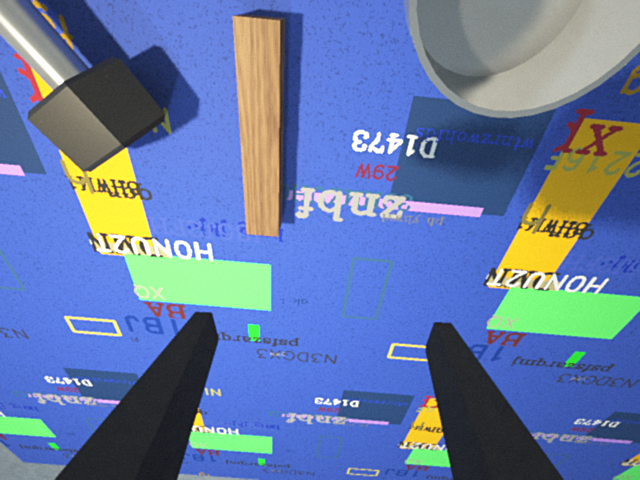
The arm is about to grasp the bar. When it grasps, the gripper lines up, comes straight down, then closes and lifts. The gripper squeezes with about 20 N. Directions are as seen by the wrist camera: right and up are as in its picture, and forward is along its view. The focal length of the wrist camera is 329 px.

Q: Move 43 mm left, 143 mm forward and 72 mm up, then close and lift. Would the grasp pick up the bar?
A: Yes

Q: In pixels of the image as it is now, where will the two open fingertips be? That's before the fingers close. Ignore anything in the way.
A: [217, 185] and [311, 188]
